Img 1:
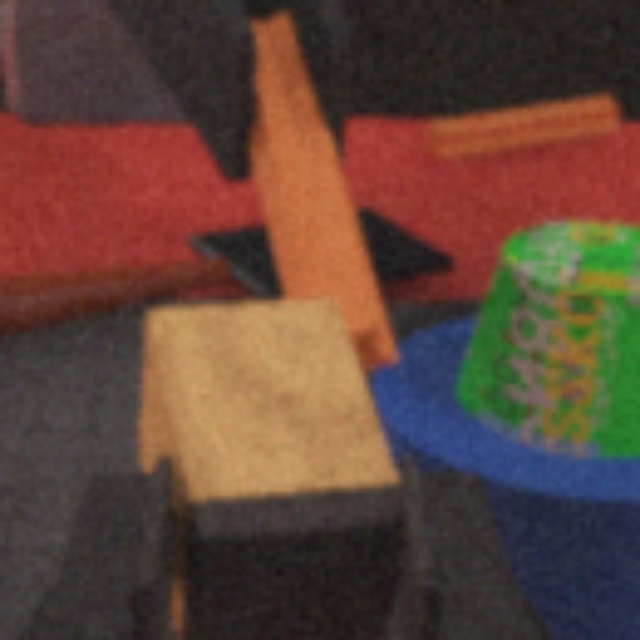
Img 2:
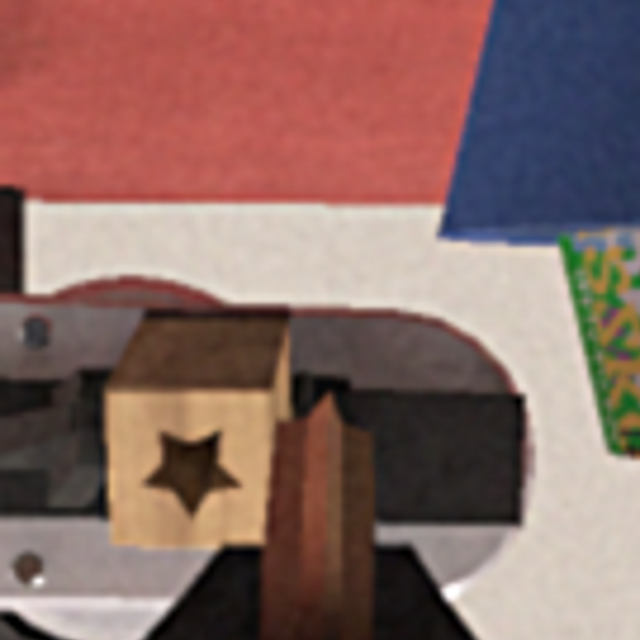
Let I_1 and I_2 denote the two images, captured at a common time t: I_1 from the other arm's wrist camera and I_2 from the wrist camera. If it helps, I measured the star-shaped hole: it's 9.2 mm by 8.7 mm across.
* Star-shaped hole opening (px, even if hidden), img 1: [234, 374]
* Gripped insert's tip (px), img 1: [351, 359]
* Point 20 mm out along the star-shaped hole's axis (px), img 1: [192, 221]
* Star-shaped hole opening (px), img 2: [190, 470]
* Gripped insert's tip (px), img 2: [320, 440]
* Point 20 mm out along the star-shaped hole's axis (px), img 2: [159, 566]
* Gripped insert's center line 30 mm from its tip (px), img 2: [316, 603]
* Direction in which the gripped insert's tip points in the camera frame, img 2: [0.00, -0.31, 0.95]
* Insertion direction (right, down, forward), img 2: [0.04, -0.30, 0.95]
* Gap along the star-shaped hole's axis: 7.1 mm
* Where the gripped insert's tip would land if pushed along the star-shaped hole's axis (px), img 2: [325, 411]
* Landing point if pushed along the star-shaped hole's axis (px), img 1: [371, 415]

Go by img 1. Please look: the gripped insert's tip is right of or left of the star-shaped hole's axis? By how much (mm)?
Right, 9.6 mm

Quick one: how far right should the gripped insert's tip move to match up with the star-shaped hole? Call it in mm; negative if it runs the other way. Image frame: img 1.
-9.6

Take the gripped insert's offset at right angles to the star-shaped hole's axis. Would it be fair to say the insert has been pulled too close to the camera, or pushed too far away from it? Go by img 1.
pushed

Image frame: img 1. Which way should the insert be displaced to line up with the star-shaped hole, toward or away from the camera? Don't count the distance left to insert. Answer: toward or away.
toward

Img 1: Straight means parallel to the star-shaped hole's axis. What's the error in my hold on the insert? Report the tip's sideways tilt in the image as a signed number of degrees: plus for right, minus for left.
-2°

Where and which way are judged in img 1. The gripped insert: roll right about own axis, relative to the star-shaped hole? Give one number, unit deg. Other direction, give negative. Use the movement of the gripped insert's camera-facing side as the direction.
27

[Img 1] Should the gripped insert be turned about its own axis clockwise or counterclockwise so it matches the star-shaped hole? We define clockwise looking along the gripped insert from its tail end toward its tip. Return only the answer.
Clockwise

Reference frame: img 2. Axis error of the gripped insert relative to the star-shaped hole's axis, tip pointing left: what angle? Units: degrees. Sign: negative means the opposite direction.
2
